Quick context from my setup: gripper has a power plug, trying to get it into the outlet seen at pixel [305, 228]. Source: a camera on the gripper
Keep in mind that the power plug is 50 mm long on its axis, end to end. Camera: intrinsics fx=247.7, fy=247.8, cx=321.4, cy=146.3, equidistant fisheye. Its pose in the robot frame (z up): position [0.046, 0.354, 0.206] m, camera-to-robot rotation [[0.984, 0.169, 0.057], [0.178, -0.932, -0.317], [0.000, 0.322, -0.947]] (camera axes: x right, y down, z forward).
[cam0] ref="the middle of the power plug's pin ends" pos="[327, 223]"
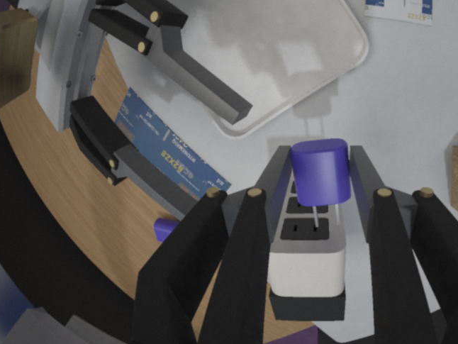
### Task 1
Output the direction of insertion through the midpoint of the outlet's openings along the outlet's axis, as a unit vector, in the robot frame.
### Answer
[0.20, -0.98, 0.00]
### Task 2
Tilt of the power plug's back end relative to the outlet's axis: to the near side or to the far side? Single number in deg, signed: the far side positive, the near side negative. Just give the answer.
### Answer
1
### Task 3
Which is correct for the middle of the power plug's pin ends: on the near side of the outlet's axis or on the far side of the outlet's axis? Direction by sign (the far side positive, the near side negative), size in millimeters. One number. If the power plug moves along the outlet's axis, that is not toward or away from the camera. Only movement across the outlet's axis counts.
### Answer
-5
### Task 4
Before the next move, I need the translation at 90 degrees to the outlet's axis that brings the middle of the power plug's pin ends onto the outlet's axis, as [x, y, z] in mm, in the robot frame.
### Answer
[-14.0, -2.9, -4.5]
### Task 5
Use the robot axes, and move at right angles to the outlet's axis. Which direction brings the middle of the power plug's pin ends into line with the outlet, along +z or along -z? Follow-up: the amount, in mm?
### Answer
5 mm -z
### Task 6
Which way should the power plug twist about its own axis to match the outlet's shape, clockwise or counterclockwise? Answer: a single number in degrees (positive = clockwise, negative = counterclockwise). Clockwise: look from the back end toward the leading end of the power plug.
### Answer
0
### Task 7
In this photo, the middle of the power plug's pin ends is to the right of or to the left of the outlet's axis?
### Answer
Right
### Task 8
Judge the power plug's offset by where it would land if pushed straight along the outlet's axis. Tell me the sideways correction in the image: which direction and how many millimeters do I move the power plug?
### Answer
Left, 14 mm
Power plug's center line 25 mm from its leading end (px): [323, 187]
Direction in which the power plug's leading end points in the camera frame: [0.11, 0.94, 0.31]
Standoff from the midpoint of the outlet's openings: 7 mm
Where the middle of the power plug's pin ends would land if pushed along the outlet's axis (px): [327, 232]
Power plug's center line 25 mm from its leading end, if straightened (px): [327, 187]
